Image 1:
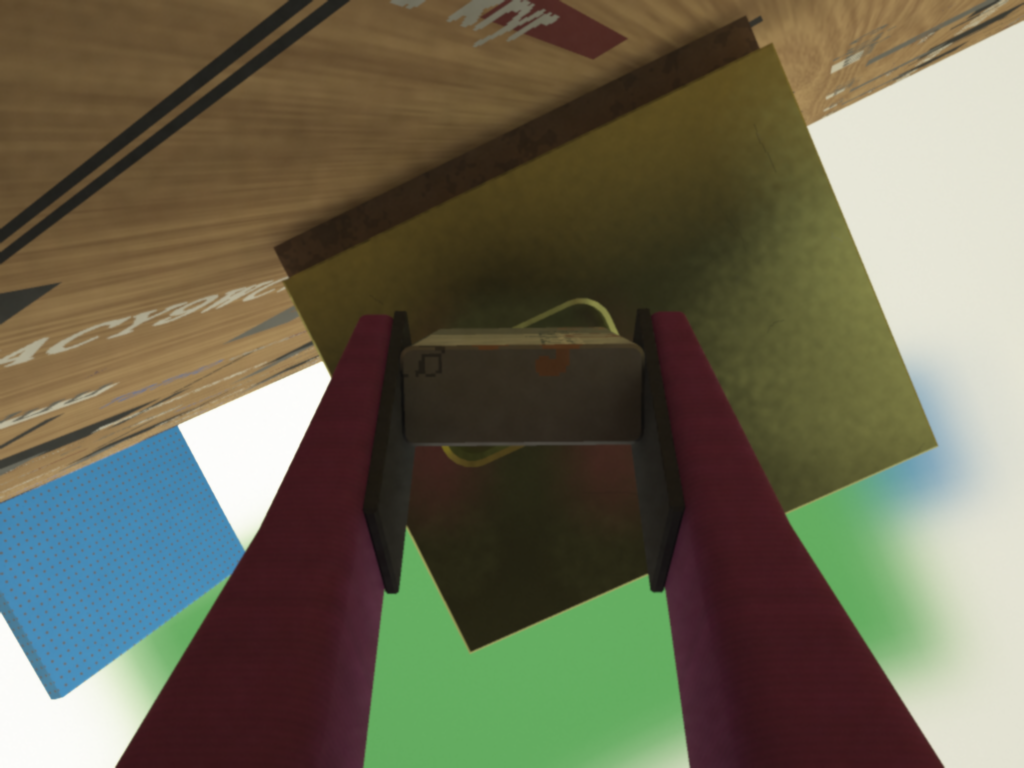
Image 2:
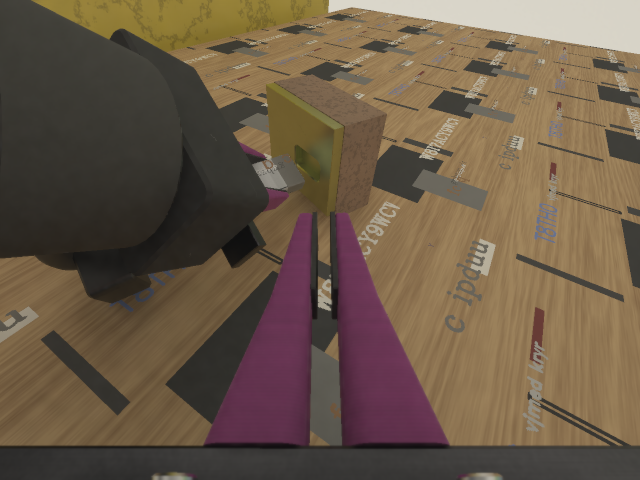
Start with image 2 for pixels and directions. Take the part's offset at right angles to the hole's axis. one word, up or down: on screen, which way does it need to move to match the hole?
up

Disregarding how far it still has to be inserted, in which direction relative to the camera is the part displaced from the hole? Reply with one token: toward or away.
away

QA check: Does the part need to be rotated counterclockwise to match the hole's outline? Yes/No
Yes

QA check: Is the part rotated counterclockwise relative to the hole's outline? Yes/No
No

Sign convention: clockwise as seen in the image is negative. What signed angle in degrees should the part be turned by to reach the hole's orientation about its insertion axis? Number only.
24.6
